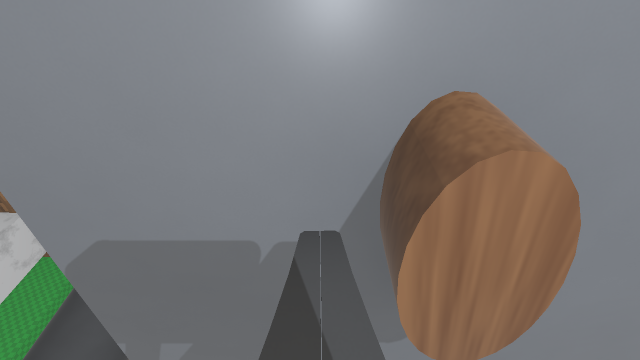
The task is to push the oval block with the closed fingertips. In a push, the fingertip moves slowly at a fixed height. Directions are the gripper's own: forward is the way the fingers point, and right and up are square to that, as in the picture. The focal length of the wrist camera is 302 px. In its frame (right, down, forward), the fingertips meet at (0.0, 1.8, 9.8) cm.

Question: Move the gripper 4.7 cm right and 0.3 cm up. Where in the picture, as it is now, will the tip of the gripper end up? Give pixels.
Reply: (467, 227)

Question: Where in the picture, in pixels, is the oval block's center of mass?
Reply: (458, 251)

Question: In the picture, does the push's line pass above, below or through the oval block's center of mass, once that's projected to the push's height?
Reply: Above it

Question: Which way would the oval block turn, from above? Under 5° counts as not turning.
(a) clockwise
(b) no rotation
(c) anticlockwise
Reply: a
